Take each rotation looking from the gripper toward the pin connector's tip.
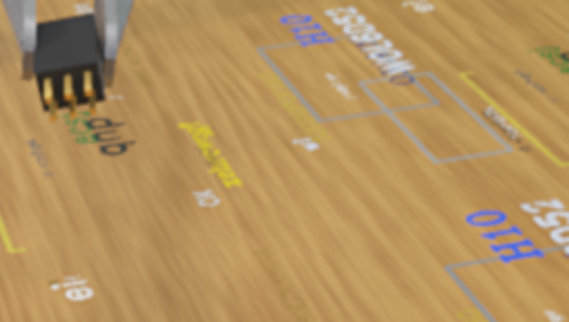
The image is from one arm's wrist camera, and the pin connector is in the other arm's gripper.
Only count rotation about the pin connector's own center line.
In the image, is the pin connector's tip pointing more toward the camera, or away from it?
Toward
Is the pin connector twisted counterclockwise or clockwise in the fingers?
Clockwise
